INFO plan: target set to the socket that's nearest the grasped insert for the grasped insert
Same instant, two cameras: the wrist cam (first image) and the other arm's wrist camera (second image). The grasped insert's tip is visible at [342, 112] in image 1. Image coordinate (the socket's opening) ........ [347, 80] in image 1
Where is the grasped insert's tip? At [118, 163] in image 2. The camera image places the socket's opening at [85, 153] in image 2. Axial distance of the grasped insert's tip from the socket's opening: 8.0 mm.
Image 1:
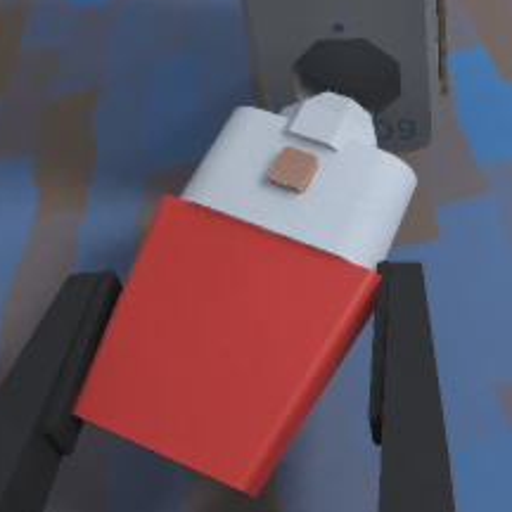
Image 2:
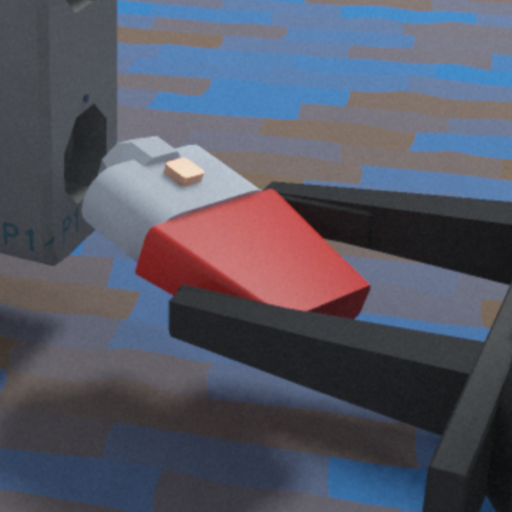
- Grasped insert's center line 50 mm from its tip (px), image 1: [198, 386]
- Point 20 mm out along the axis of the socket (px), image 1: [337, 158]
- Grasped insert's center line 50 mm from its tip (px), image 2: [287, 291]
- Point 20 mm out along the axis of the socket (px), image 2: [170, 171]
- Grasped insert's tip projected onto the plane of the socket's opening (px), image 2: [85, 157]
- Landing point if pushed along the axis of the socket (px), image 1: [346, 83]
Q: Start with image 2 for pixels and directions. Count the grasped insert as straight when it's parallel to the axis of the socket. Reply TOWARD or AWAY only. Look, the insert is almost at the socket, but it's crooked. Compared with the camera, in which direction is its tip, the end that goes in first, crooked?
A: AWAY
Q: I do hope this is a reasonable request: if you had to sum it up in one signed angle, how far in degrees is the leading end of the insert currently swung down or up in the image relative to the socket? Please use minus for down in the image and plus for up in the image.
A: +21°
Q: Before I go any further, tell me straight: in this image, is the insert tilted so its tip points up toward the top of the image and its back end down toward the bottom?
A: Yes
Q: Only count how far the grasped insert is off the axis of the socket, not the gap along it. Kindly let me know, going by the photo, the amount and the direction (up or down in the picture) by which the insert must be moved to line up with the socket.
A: Up, 1 mm
